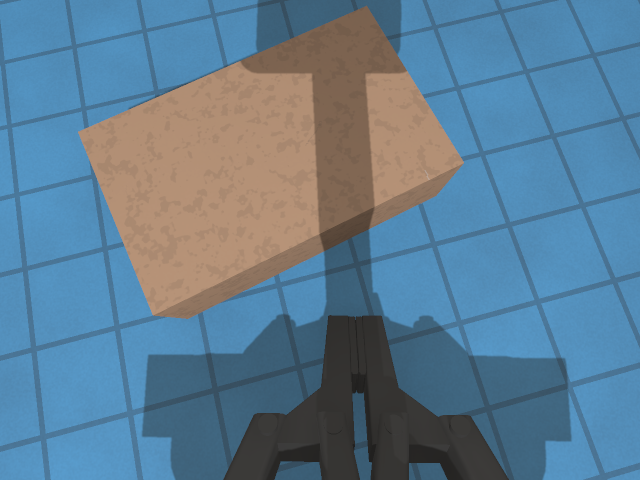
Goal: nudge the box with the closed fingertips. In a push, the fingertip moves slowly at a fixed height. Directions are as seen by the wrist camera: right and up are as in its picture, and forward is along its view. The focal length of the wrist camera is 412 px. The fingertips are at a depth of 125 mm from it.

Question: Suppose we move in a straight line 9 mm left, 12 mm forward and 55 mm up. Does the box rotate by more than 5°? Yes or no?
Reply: Yes

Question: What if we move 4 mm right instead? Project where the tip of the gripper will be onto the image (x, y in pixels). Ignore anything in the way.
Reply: [366, 326]

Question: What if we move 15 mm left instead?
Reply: [304, 326]

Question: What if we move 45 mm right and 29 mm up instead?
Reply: [503, 229]

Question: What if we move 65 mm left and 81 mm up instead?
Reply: [139, 59]
